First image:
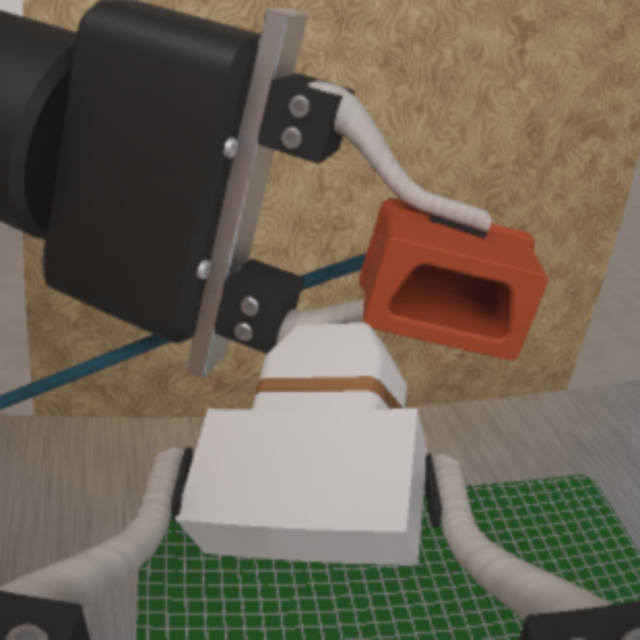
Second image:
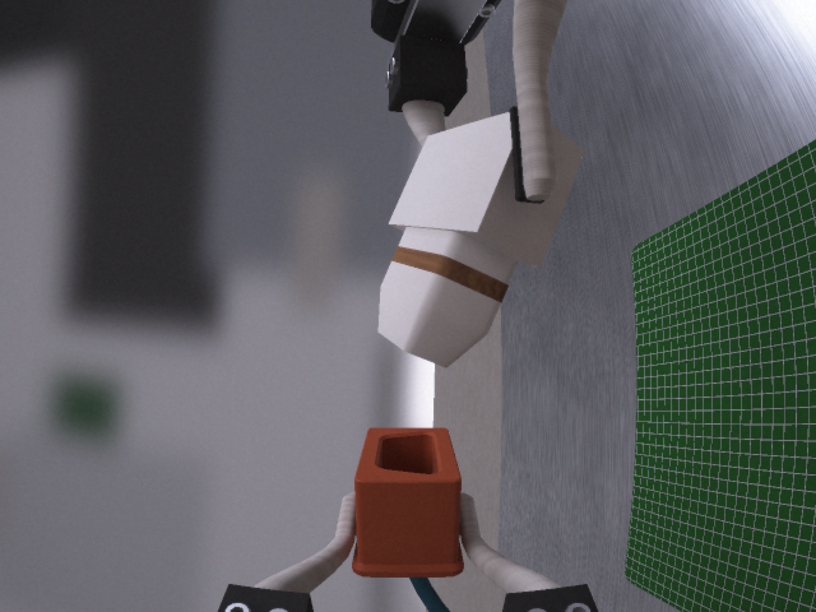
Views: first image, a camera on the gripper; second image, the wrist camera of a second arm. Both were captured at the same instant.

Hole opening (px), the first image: (456, 302)
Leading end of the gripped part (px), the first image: (334, 337)
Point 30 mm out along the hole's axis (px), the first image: (470, 368)
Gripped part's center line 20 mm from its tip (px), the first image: (318, 425)
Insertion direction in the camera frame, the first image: [0.08, -0.24, 0.97]
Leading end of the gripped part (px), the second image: (408, 347)
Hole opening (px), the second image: (407, 450)
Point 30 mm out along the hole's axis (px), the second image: (407, 334)
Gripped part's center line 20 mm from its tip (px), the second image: (450, 248)
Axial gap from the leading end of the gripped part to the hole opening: 30.6 mm
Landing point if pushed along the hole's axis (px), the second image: (408, 497)
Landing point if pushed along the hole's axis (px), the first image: (341, 274)
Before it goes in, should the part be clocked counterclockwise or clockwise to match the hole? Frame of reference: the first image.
clockwise
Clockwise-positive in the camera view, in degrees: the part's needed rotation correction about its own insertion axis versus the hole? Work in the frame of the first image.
25°
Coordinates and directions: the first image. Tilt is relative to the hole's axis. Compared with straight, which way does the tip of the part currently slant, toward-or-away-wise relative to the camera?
Toward the camera
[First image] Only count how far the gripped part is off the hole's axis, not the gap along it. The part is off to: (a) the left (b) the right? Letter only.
a
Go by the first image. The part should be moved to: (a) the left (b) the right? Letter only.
b
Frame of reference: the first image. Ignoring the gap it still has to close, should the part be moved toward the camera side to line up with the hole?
No
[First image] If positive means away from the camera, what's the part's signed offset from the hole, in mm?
-9.4 mm
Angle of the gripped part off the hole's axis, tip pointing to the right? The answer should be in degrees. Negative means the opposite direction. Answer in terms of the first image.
7
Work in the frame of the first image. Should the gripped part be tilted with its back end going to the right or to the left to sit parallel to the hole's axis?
Right
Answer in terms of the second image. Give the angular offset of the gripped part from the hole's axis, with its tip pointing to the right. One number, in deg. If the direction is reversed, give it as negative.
-23
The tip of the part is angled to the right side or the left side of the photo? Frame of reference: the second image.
It is angled to the left side.
